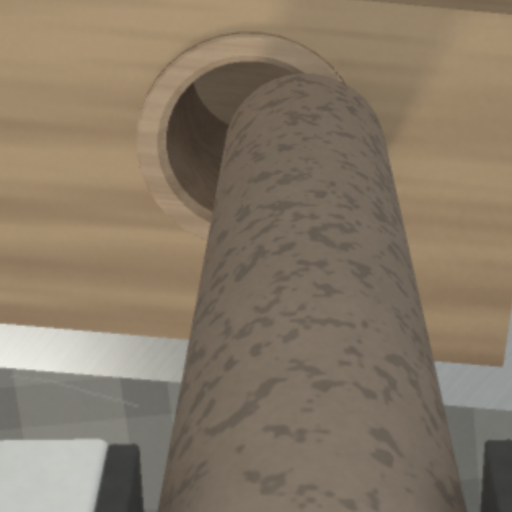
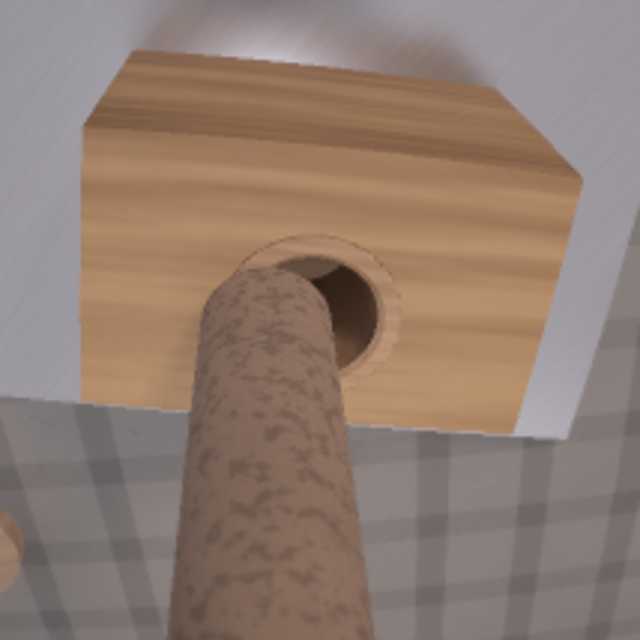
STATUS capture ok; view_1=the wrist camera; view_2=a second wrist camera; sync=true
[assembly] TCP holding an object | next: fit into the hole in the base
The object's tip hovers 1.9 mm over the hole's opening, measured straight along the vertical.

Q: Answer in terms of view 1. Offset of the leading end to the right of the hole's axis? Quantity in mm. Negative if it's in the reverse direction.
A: 8
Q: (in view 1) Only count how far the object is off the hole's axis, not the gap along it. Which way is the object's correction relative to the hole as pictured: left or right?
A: Left
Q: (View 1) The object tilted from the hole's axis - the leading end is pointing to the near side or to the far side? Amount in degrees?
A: 0°
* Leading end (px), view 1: (305, 151)
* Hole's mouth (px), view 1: (249, 144)
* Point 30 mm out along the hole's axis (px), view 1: (238, 234)
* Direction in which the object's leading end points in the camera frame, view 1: [-0.01, -0.20, 0.98]
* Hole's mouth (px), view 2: (311, 322)
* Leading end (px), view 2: (266, 326)
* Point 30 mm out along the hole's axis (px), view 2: (321, 425)
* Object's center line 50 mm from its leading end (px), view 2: (269, 528)
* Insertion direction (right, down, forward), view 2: [-0.01, -0.50, 0.87]
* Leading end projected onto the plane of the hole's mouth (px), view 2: (265, 320)
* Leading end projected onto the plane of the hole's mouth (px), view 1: (305, 146)
